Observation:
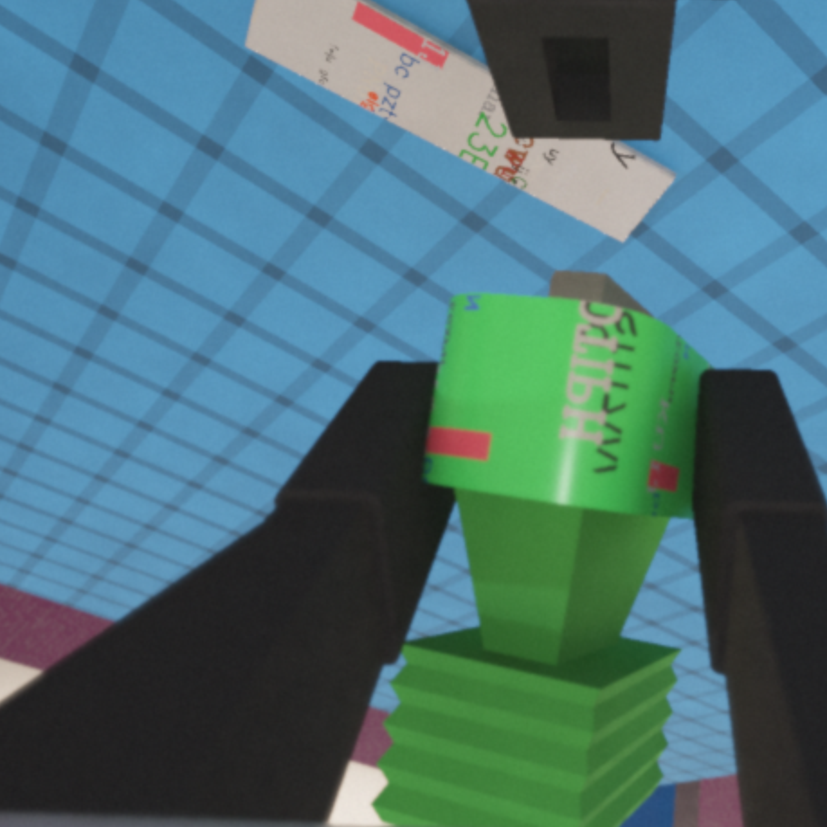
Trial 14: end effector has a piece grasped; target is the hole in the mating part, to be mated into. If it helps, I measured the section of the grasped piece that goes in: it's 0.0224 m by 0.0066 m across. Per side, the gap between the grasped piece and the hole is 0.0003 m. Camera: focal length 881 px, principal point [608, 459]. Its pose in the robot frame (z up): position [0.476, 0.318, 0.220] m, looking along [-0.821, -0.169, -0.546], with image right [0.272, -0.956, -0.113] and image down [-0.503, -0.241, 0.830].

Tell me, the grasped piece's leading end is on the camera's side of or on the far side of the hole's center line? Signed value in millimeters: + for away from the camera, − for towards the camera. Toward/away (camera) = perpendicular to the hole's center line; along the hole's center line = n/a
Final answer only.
+6.1
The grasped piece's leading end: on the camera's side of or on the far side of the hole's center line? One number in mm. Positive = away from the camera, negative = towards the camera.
+6.1
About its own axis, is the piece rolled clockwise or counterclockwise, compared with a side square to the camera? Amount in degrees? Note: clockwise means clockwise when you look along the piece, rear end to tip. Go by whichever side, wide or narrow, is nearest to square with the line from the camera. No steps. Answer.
20 degrees counterclockwise
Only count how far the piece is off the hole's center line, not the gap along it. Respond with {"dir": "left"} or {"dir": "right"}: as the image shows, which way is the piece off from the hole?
{"dir": "right"}
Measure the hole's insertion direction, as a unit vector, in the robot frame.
[0.50, 0.22, -0.84]
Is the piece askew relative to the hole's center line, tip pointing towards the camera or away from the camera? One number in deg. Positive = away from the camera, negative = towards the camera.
+2
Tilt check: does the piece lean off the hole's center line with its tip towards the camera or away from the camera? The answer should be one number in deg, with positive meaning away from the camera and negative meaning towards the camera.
+2
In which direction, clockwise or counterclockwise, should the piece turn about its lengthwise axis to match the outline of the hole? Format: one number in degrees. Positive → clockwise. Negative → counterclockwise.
+18
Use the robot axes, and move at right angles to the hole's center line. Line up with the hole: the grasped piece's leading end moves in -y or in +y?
+y
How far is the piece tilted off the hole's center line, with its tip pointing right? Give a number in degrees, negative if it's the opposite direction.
+7
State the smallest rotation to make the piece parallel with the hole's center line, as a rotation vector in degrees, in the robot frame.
[6, -1, 4]
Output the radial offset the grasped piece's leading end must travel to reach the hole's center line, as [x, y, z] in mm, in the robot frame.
[4.0, 5.1, 3.7]
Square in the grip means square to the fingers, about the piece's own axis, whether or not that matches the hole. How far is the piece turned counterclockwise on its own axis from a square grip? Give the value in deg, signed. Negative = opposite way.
+18
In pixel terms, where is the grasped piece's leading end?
[609, 295]
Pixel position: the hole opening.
[579, 83]
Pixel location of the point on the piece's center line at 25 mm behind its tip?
[579, 490]
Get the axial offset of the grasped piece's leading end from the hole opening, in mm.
24.1
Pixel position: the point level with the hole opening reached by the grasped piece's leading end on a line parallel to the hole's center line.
[614, 105]
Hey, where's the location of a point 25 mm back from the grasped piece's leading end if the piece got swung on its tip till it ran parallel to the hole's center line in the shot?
[604, 492]
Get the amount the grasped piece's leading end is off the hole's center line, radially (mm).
7.5
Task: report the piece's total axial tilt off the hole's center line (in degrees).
7
